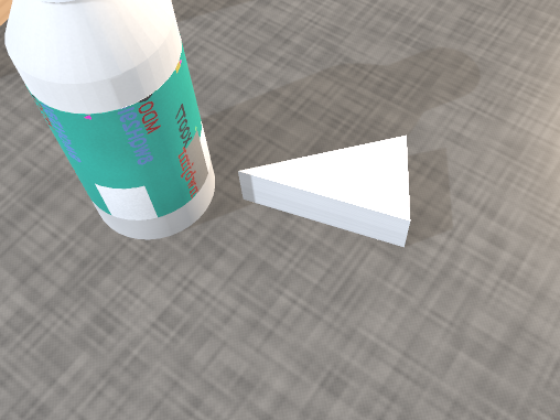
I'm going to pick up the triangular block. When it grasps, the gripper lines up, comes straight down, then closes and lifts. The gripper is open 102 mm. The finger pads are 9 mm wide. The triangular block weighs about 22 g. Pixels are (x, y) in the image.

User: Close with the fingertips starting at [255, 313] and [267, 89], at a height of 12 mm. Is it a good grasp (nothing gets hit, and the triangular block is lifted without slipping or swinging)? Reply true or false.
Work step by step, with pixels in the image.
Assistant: Way in: clear.
The fingers overlap it by 8 mm from their tips.
Width at the pads: 7 mm
Once gripped, the pads press on it about 15° from head-on.
Weight: about 22 g
Center of mass: [349, 189], 34 mm horizontally from the middle of where it's gripped
The pads can hold that.
Answer: true
